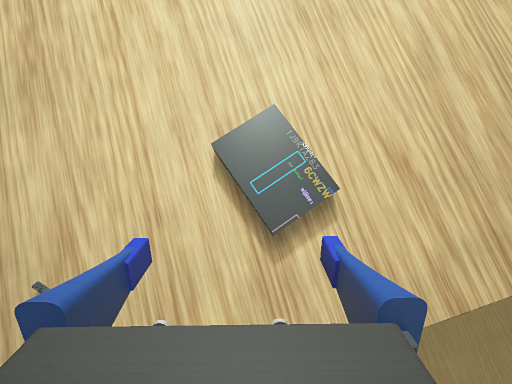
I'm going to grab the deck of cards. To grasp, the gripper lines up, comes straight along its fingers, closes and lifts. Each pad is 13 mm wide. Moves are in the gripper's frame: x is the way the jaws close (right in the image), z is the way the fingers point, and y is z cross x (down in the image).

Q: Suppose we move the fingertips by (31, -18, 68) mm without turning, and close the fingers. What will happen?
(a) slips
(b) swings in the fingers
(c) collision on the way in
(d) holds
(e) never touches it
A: e

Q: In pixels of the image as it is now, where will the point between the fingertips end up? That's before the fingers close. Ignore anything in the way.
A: (281, 183)

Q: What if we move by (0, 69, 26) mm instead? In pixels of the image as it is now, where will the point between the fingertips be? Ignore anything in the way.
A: (241, 313)

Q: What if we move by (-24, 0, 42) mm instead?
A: (205, 218)
